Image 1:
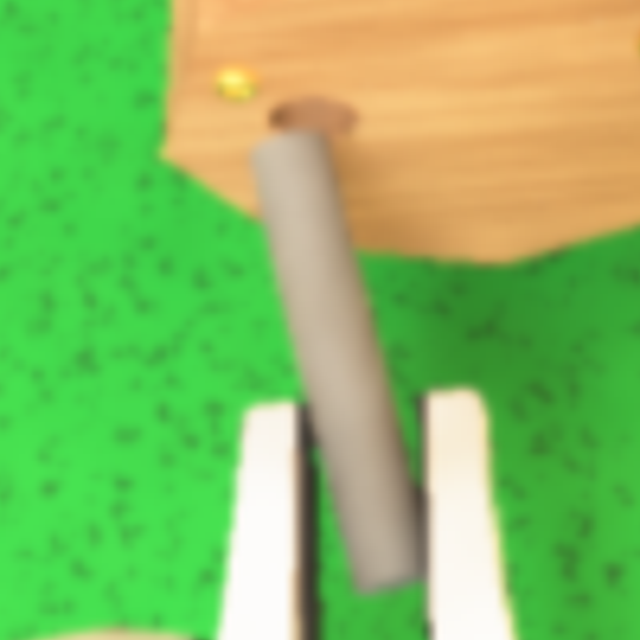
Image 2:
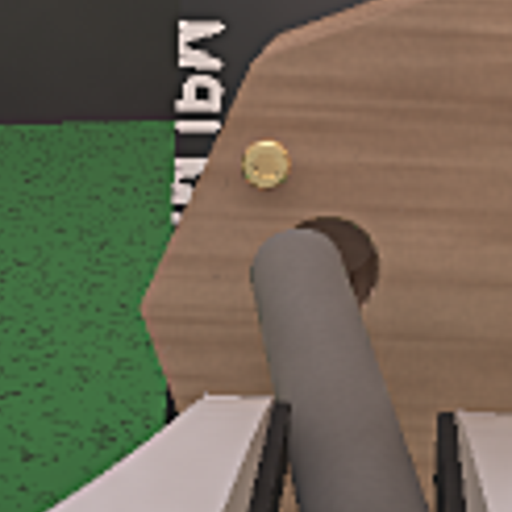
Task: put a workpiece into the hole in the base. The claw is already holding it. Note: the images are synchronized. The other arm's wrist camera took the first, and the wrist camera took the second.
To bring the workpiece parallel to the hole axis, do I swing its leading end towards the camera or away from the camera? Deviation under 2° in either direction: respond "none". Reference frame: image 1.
away
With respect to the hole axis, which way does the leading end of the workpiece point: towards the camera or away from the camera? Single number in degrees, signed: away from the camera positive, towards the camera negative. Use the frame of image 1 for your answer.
-9
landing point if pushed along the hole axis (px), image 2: (298, 263)
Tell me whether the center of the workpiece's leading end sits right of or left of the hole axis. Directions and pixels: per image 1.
left
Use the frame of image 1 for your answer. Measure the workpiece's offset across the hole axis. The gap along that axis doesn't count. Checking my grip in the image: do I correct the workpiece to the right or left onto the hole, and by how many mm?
Right, 2.9 mm
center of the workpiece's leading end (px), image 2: (296, 271)
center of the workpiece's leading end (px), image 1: (288, 147)
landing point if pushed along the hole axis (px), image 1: (288, 122)
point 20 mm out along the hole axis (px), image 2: (317, 325)
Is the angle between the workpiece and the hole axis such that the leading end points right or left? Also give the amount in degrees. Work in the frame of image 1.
13° left
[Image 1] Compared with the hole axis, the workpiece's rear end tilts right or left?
right
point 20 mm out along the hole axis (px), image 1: (314, 285)
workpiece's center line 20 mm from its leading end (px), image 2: (325, 375)
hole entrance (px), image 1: (314, 121)
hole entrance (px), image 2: (327, 268)
